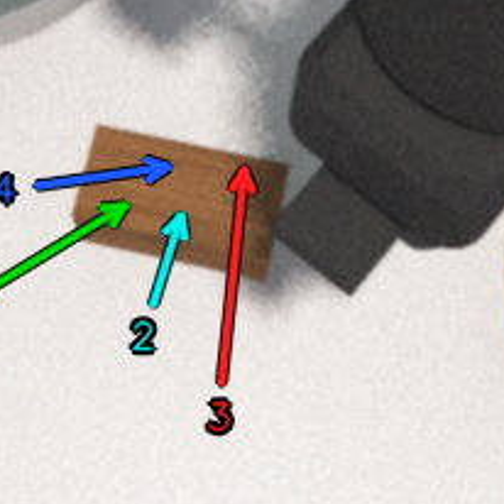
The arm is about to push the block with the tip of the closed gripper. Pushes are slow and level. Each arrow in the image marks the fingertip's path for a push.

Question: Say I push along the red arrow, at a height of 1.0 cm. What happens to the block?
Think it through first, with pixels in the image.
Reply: The push goes from (221, 382) to (244, 169).
In the image, it goes mostly up.
The center of mass is at (182, 203). Projected to the push's height, it's at (182, 208).
The push's line passes right of the center of mass.
Pushing up, right of the center of mass, turns it counterclockwise.
Answer: It slides, and turns counterclockwise by about 60° (seen from above).
